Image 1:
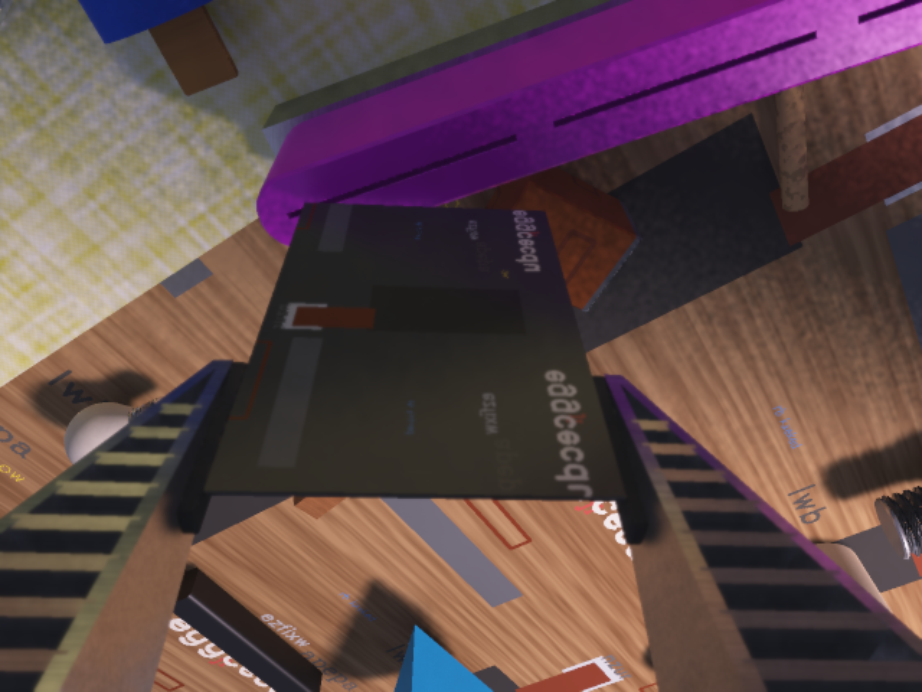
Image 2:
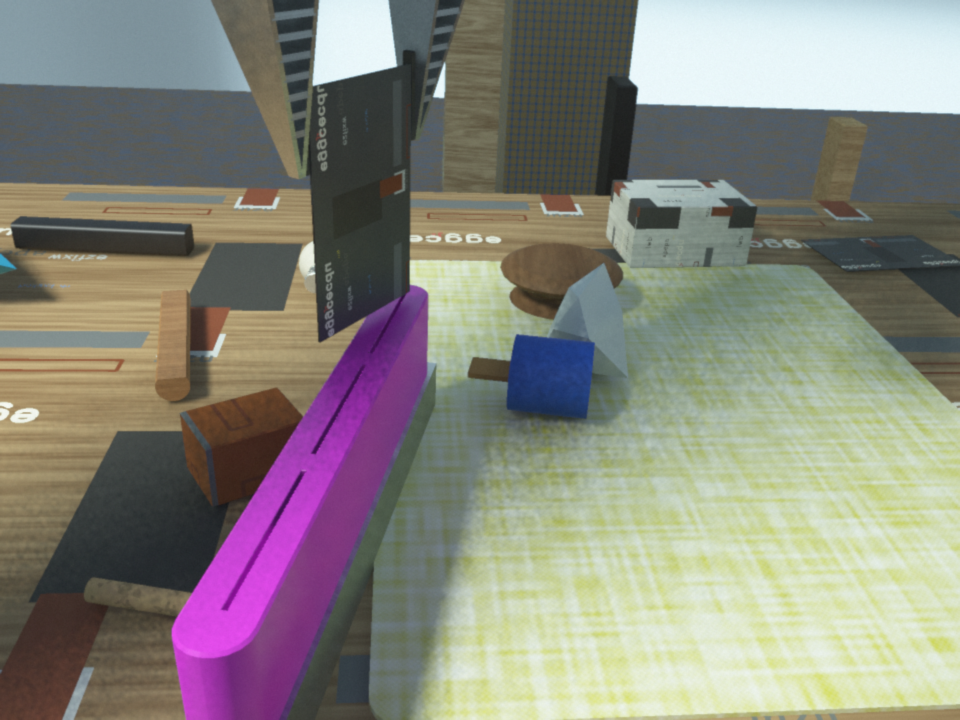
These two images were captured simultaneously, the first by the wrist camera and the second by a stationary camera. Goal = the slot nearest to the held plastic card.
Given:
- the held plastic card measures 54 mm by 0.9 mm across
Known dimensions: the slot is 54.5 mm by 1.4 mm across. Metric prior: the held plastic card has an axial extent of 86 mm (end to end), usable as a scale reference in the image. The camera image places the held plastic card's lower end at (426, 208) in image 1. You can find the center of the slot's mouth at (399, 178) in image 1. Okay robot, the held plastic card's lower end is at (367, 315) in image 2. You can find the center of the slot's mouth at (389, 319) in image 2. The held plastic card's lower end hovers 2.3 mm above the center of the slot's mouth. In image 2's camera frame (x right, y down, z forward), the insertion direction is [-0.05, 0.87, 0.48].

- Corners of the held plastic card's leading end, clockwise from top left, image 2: (320, 341), (406, 292), (407, 293), (322, 341)
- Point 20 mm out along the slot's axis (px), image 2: (389, 269)
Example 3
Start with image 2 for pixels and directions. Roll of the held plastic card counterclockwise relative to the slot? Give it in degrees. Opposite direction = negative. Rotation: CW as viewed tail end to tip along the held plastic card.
-22
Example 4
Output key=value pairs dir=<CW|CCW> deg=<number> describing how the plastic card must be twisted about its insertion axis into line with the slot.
dir=CCW deg=22
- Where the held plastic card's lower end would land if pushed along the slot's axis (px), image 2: (367, 321)
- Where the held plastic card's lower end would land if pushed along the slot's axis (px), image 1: (426, 203)
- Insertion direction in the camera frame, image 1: [-0.03, -0.59, 0.81]
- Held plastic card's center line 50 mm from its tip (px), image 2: (364, 183)
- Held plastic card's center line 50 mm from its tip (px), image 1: (422, 335)
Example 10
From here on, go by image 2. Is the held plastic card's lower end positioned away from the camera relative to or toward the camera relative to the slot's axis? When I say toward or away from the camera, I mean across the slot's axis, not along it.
Toward
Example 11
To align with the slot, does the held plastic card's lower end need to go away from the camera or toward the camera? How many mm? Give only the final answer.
Away, 1 mm
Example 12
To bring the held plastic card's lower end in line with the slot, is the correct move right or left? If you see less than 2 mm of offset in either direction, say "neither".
Right
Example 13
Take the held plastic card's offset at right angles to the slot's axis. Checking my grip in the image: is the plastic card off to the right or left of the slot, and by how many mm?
Left, 8 mm
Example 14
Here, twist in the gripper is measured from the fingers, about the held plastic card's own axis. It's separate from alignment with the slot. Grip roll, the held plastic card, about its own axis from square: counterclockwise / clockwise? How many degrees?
Counterclockwise, 1°
